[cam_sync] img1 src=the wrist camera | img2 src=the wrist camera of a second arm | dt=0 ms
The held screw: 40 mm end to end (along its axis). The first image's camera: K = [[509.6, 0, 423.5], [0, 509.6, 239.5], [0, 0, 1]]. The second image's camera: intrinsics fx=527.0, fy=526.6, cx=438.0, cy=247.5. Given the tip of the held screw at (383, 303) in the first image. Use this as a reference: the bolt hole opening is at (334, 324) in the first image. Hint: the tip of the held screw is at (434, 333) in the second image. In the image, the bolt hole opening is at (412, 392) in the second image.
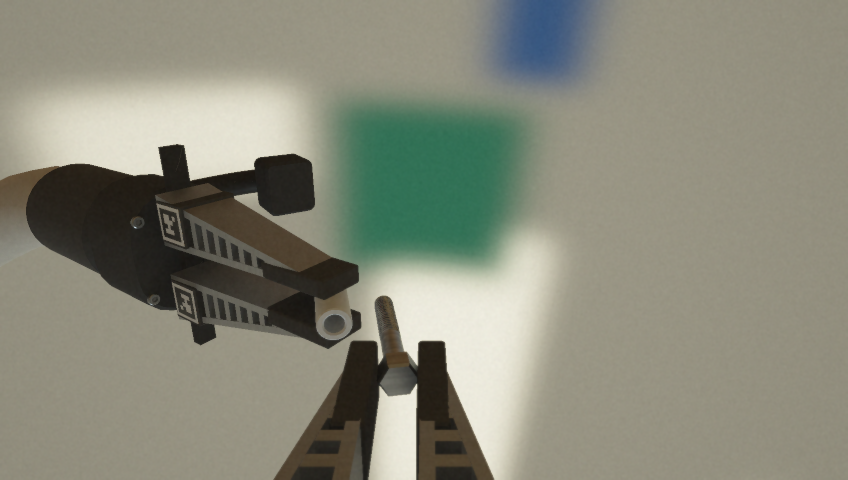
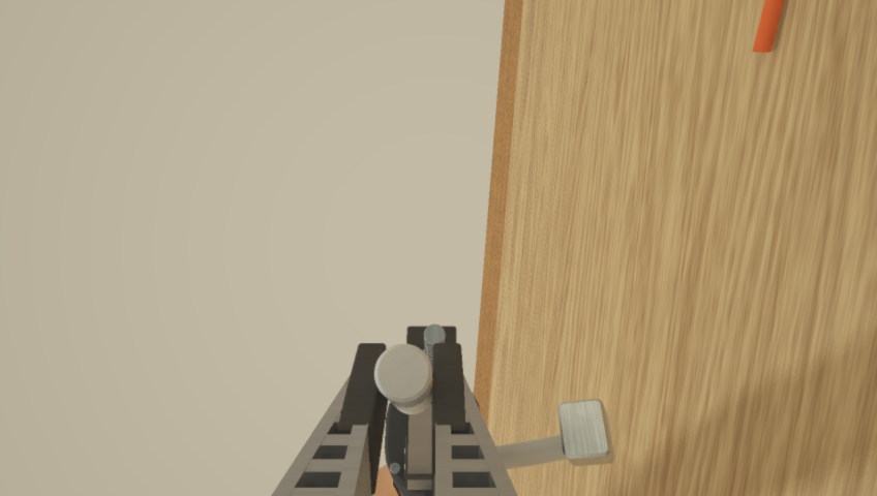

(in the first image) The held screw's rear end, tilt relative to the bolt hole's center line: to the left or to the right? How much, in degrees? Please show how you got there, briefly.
Leading end at (383, 303)
30 mm back along its center line: (394, 357)
If it were straight, that would be at (399, 355)
The difference has a component of 5.8 px to the left
At about 3.83 px/mm, that's 5.8 / 3.83 = 1.5 mm
Its rear end leans asin(1.5 / 30) = 3° that way, so its leading end points to the right
Answer: left, 3°
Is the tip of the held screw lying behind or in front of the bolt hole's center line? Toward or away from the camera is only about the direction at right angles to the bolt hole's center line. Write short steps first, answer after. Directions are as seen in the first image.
Leading end at (383, 303), bolt hole at (334, 324)
Gap along the axis ≈ 0.3 mm
Pushed straight in, it lands at (383, 302)
Its miss has a component of 10.4 px toward the viewer
Scale that way ≈ 2.79 px/mm
Offset = 10.4 / 2.79 = 3.7 mm
Answer: in front
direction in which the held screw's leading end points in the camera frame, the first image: [-0.17, -0.36, 0.92]
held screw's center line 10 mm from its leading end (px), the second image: (434, 342)
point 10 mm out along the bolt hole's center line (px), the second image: (413, 395)
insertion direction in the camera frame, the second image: [0.00, -0.36, -0.93]
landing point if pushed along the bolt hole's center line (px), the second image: (434, 333)
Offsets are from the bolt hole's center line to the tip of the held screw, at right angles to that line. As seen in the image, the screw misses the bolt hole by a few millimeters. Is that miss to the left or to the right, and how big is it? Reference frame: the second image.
To the right, 5.9 mm
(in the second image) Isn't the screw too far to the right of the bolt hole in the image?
Yes
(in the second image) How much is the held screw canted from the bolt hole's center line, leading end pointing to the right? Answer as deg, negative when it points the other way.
1
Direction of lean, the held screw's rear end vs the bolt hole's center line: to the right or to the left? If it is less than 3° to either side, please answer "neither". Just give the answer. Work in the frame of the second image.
neither
